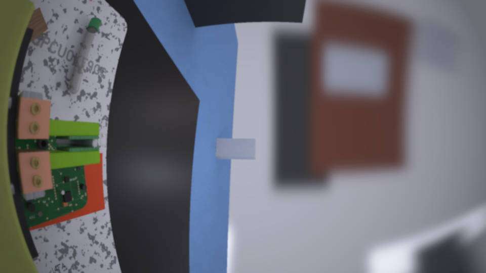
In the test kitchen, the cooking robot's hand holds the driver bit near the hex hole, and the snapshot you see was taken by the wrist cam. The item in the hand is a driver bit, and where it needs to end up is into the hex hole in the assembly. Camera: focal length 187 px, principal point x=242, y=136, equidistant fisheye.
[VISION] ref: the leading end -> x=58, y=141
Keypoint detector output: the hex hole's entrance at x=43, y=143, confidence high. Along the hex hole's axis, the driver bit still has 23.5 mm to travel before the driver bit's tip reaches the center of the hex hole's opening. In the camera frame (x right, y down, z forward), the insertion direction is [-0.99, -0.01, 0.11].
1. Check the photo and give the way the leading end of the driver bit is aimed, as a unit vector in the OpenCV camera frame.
[-1.00, -0.01, -0.01]
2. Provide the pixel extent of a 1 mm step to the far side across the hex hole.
1.0
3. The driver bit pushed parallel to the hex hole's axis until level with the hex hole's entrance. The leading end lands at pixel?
x=46, y=140
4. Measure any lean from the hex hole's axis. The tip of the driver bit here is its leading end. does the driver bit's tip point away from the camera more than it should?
no
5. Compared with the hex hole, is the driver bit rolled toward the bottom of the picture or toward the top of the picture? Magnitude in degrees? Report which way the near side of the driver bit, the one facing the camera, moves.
Hard to tell from this view: probably between 21° up and 24° down. A closer look or another angle would help.
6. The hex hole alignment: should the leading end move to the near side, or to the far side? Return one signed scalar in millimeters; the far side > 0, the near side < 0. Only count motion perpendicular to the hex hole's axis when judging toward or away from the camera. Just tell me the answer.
-2.5
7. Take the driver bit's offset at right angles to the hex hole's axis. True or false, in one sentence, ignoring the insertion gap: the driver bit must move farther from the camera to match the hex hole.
False, it must not move farther from the camera.
